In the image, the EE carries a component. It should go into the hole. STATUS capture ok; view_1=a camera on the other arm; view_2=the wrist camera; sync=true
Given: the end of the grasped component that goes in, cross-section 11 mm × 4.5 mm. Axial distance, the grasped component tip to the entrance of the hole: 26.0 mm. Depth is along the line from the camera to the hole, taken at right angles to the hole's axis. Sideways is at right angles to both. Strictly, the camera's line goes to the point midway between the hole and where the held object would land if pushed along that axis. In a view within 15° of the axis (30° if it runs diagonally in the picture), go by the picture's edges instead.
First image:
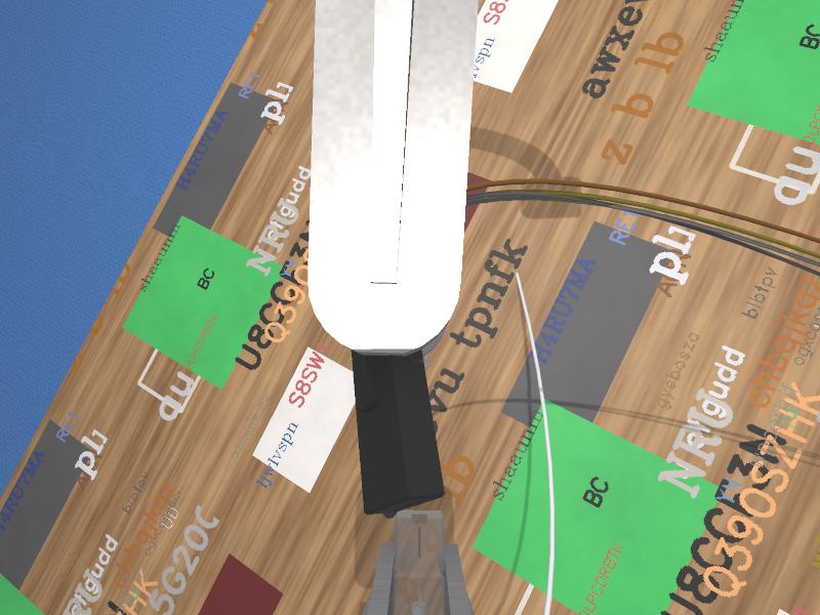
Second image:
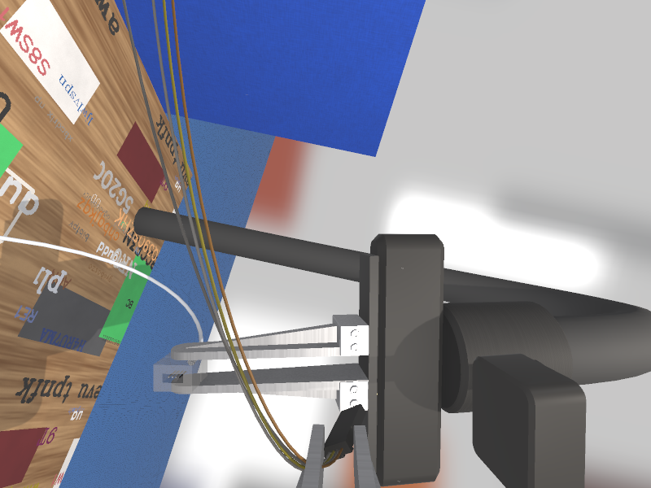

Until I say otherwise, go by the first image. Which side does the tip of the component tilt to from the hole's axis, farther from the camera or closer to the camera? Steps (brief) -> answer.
If it were straight, the component would be seen about 77° from end-on
It's seen about 95° from end-on
Its rear end leans 95 - 77 = 18° farther from the camera, so its tip points closer to the camera
Answer: closer
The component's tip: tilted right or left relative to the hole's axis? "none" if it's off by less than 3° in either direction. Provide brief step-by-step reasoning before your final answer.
Tip at (402, 506)
10 mm back along its center line: (392, 419)
If it were straight, that would be at (403, 416)
The difference has a component of 12.4 px left
At about 8.29 px/mm, that's 12.4 / 8.29 = 1.5 mm
Its rear end leans asin(1.5 / 10) = 9° that way, so its tip points right
Answer: right
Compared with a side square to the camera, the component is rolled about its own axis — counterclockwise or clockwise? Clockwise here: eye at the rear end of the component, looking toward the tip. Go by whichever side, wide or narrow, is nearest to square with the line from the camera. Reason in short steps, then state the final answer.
Across its tip, its midline runs from (384, 508) to (419, 505)
Square to the camera, that would run from (382, 509) to (422, 503)
So it's rolled about 29° counterclockwise
Answer: counterclockwise
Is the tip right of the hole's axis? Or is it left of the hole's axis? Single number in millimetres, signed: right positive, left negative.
-2.9
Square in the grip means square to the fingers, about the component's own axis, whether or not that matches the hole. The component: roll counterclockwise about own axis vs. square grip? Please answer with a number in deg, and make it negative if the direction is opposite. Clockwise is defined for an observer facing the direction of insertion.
33
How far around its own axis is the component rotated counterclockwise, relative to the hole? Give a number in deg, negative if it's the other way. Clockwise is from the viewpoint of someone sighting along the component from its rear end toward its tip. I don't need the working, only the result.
32
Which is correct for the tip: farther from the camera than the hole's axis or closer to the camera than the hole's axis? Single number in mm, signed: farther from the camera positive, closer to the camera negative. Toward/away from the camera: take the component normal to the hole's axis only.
-94.9
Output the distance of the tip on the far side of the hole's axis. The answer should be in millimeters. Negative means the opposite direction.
-94.9
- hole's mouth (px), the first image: (419, 519)
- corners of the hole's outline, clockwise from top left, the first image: (412, 514), (427, 514), (427, 524), (411, 524)
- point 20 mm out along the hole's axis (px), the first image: (420, 451)
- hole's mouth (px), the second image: (172, 378)
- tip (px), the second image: (353, 411)
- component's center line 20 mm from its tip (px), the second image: (339, 442)
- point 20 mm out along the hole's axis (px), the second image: (153, 395)
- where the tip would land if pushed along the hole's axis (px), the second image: (351, 386)
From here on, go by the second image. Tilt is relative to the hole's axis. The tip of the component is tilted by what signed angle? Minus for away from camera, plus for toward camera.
+16°
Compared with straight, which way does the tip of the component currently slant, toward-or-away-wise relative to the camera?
Toward the camera
